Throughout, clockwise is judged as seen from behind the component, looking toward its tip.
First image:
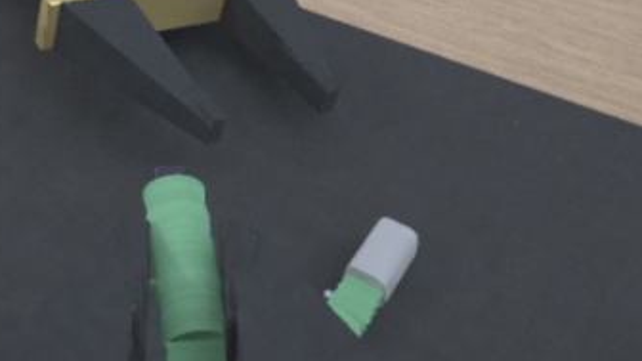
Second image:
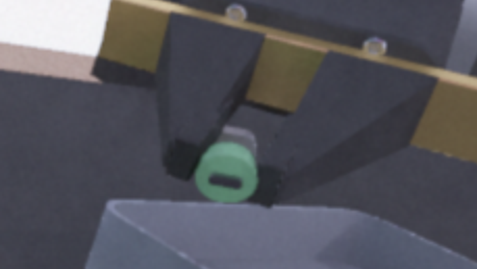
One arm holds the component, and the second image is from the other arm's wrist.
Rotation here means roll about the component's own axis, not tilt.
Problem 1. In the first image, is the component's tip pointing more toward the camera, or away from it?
away

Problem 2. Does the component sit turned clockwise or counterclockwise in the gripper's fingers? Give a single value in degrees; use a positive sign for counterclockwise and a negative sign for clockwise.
-6.7
